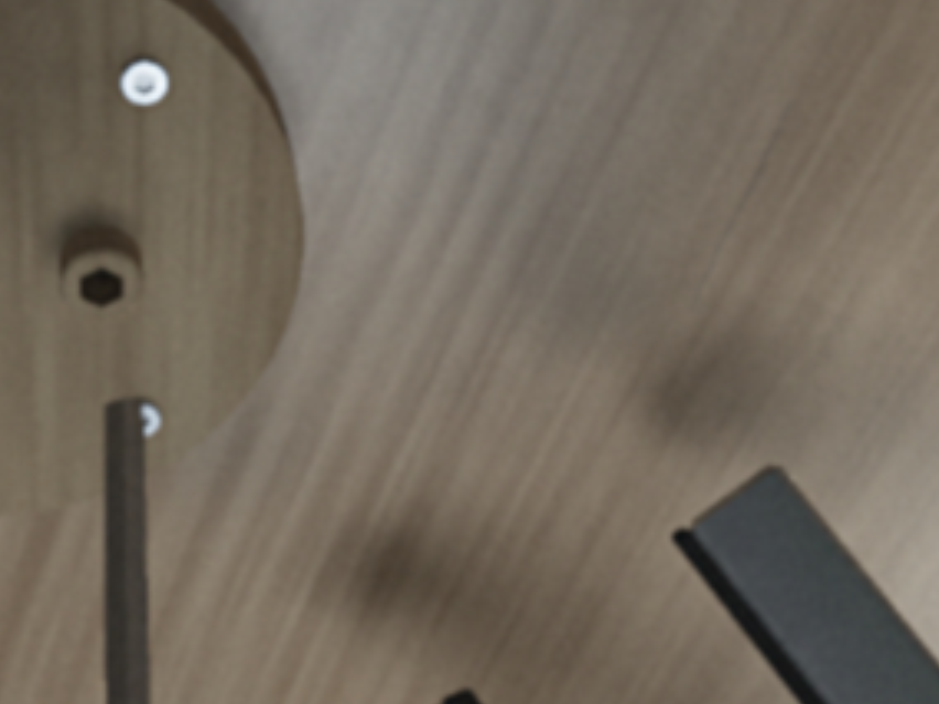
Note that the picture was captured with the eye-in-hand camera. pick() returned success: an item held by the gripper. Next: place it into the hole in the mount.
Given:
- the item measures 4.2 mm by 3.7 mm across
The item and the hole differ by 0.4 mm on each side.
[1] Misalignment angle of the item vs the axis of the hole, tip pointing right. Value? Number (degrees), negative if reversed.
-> 2
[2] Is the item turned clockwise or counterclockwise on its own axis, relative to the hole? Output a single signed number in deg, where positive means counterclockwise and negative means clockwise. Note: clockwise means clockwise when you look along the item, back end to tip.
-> 1
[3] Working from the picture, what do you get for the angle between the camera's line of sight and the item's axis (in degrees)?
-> 55°
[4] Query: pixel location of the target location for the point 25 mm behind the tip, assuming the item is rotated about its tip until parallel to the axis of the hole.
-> [133, 594]
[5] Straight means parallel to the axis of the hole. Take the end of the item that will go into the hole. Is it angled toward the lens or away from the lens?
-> Toward the lens
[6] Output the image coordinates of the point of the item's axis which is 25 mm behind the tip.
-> [127, 657]
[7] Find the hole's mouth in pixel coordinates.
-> [101, 287]
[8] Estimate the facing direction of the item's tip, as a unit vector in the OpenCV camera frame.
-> [-0.03, -0.80, 0.59]
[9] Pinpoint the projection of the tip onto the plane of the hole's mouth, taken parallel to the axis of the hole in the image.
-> [116, 268]
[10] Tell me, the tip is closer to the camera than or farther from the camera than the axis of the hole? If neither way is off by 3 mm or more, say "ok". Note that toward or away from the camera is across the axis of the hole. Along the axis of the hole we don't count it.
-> ok
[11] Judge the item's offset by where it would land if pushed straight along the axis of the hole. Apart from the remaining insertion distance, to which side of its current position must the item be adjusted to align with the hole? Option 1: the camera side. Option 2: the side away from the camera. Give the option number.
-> 2
